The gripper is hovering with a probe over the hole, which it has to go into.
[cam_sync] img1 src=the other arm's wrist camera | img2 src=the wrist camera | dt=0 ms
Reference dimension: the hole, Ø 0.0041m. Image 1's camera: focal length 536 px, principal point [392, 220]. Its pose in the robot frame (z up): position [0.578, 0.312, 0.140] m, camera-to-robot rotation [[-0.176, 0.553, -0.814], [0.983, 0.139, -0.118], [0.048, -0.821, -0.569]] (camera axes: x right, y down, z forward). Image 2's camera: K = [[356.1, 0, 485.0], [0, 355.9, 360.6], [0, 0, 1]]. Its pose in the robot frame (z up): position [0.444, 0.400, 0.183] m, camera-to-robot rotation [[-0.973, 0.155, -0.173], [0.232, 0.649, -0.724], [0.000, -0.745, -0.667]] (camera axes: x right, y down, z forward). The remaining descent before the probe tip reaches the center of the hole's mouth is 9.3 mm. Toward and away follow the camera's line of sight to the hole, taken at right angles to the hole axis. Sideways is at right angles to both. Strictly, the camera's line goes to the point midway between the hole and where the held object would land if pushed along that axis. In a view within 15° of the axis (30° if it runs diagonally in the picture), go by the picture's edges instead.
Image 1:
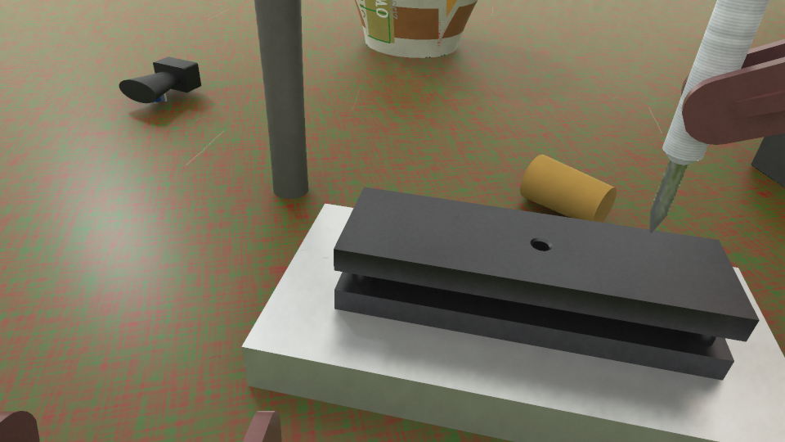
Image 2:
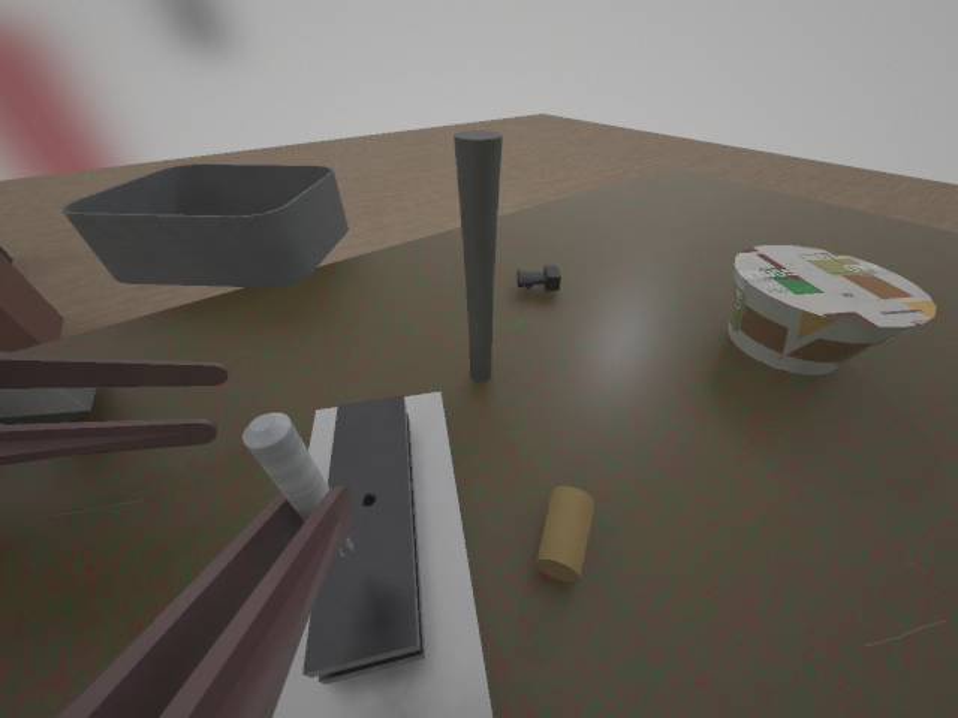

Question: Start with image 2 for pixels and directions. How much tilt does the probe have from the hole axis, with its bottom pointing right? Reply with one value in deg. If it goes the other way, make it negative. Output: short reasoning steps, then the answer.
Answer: Bottom at [351, 557]
50 mm back along its center line: [286, 458]
If it were straight, that would be at [286, 458]
The difference has a component of 0.0 px left
At about 6.14 px/mm, that's 0.0 / 6.14 = 0.0 mm
Its top leans asin(0.0 / 50) = 0° that way
=> 0

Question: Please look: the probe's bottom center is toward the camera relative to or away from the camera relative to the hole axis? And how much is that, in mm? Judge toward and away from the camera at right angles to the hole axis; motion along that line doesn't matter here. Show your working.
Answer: Image 2: bottom at [351, 557], hole at [368, 499]
Image 1: bottom at [650, 232], hole at [541, 244]
Let g be the gap along the axis, d the offset away from image 2's camera, and s the offset to the right in image 2
s ≈ -11.7 mm
In image 2 it looks -11.9 mm out along the axis: 0.52 g + 0.85 d + 0.07 s = -11.9
In image 1 it looks 8.5 mm out along the axis: 0.82 g - 0.34 d + 0.46 s = 8.5
Solving: g = 9.2 mm, d = -18.7 mm
=> Toward, 18.7 mm

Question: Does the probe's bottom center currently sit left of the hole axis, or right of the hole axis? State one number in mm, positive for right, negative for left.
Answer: -11.7
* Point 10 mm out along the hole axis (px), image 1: [550, 209]
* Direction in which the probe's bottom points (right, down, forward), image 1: [-0.05, 0.82, 0.57]
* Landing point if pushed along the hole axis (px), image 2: [359, 568]
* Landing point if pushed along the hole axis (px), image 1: [637, 264]
